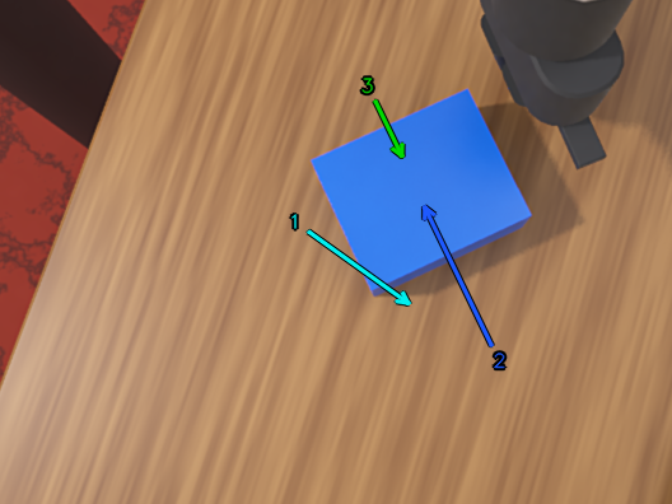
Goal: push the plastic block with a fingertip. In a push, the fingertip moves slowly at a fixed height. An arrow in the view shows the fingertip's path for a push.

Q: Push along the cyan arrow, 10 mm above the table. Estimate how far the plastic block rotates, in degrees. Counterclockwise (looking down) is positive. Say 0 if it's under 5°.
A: 23

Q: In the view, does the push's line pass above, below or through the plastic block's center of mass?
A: Below it

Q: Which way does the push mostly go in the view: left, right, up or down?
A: right

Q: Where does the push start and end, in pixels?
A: From (309, 231) to (408, 303)
